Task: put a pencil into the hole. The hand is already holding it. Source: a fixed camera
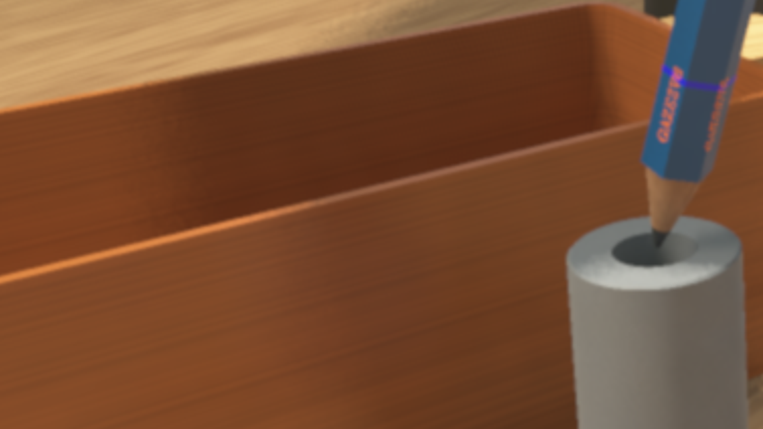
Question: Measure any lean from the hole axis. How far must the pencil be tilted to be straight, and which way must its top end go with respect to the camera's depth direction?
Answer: 7 degrees, top end away from the camera

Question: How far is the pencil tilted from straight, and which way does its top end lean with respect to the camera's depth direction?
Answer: 7 degrees, top end toward the camera

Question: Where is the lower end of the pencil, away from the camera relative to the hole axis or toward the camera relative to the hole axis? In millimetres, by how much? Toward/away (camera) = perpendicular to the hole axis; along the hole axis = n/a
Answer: 0.6 mm away

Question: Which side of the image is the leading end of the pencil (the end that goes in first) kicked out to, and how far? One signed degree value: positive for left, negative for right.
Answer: 14°

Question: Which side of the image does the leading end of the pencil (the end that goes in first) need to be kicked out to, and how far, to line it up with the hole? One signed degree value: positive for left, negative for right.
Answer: -14°

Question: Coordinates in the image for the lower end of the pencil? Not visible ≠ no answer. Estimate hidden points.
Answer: [657, 245]

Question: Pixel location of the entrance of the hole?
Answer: [655, 249]

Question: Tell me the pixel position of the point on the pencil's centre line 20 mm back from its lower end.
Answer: [685, 130]

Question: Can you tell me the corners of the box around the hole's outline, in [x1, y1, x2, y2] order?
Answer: [611, 231, 698, 267]

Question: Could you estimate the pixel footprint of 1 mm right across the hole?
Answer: 6.7

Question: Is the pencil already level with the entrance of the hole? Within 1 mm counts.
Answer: yes

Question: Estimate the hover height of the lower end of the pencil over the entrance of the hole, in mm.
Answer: 0.3

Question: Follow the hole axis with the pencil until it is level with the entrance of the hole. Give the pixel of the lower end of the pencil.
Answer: [657, 247]

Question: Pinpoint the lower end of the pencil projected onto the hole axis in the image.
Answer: [655, 247]
